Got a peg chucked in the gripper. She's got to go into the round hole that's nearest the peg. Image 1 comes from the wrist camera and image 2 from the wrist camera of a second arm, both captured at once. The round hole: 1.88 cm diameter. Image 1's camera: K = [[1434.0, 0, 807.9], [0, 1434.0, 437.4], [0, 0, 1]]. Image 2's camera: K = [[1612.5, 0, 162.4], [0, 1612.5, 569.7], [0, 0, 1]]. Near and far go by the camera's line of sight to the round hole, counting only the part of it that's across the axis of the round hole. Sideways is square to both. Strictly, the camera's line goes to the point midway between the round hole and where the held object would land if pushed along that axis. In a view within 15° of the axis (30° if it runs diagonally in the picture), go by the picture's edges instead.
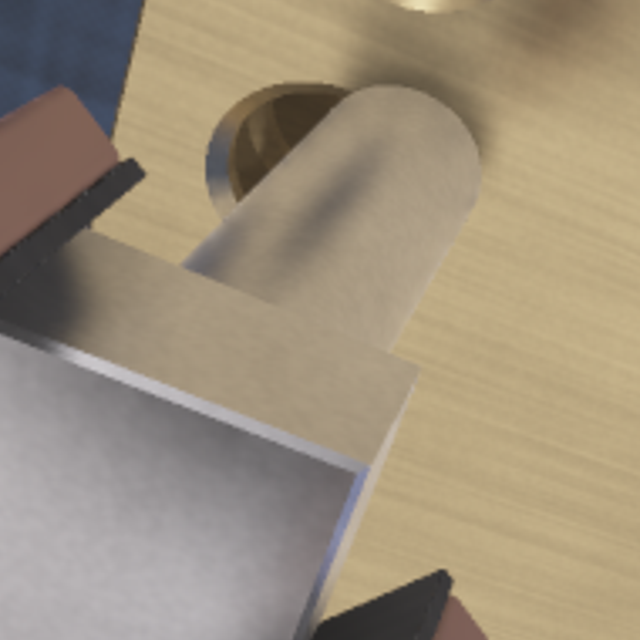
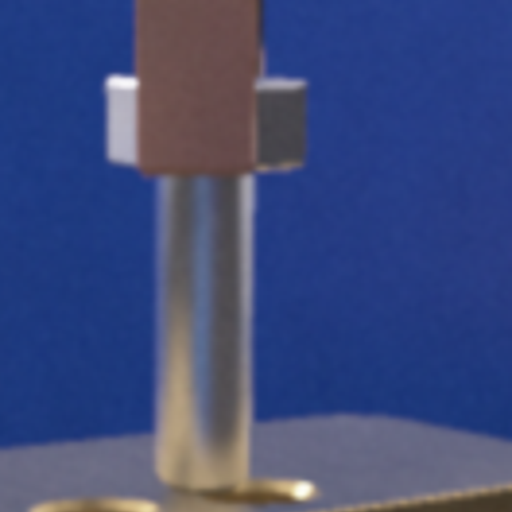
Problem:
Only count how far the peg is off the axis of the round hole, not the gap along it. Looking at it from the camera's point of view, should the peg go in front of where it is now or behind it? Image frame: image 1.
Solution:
behind
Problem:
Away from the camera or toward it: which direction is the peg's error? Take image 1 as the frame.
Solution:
Toward the camera.
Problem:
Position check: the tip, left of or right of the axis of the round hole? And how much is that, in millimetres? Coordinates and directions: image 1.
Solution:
right, 6 mm
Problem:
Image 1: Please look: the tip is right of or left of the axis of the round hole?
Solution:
right
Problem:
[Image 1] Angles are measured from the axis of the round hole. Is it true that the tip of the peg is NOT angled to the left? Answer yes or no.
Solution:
yes
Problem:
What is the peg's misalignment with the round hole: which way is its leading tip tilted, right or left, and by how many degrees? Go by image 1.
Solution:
Right, 6 degrees
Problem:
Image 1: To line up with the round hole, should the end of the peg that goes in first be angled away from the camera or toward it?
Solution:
toward
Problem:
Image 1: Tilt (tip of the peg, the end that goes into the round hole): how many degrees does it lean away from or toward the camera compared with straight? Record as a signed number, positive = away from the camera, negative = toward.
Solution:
3°
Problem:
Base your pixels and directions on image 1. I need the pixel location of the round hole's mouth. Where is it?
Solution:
(322, 189)
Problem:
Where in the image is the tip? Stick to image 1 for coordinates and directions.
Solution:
(404, 159)
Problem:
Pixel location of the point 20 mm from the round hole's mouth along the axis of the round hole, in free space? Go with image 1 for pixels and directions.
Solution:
(271, 289)
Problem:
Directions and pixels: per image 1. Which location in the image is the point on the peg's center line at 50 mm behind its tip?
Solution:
(220, 403)
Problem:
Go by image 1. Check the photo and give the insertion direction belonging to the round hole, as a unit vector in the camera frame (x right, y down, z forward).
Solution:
[-0.06, -0.57, 0.82]
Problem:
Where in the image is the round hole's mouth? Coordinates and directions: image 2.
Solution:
(255, 491)
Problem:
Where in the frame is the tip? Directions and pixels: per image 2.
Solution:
(203, 485)
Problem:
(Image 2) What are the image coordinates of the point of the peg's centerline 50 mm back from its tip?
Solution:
(205, 192)
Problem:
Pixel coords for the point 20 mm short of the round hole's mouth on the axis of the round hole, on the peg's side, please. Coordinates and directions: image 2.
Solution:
(257, 376)
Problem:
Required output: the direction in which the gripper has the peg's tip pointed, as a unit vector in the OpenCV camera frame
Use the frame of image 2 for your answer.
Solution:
[0.00, 0.93, 0.36]
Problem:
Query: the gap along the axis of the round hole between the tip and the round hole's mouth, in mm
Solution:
1 mm
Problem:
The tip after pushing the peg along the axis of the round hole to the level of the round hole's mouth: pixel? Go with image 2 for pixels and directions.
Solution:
(203, 489)
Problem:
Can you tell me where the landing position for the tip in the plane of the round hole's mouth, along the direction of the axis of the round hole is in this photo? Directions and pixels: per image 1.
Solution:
(405, 156)
